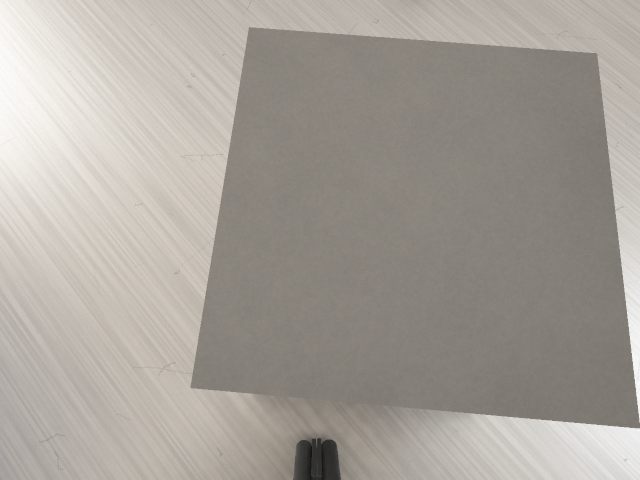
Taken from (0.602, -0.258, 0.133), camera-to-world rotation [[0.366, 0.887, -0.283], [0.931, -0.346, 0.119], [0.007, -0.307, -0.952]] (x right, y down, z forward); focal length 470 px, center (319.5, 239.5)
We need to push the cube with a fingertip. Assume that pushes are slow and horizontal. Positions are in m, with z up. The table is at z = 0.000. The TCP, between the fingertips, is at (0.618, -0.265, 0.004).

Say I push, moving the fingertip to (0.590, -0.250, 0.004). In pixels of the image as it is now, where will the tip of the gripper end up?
(327, 336)

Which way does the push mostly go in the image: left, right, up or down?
up

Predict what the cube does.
It slides, and turns clockwise by about 10° (seen from above).
